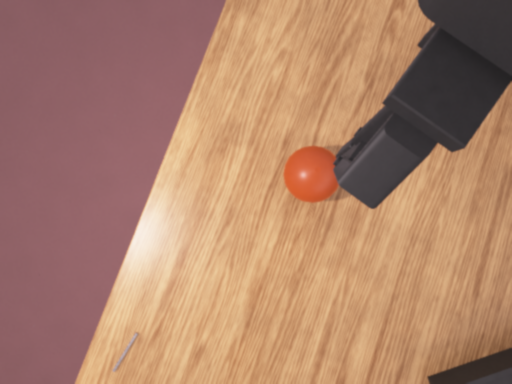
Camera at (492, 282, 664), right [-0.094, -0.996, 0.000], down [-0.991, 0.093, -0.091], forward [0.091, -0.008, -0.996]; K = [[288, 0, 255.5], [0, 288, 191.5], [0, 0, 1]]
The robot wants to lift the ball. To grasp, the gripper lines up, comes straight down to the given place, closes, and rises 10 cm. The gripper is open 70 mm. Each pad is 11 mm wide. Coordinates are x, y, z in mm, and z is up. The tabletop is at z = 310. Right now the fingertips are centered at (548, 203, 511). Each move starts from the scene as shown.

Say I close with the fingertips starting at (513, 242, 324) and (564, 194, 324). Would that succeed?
Yes.

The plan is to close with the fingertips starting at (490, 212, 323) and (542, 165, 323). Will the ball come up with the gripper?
No

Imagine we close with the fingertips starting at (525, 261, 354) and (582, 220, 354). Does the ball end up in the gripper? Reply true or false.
false

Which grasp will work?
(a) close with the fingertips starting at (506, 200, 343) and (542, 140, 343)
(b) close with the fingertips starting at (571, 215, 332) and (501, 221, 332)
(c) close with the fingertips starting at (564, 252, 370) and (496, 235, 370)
(b)

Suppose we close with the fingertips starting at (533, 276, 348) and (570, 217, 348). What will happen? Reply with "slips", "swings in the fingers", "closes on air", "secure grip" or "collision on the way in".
collision on the way in

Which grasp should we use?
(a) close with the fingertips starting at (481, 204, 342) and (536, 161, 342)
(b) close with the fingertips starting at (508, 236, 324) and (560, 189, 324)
(b)

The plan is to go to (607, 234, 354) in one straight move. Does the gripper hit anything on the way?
No
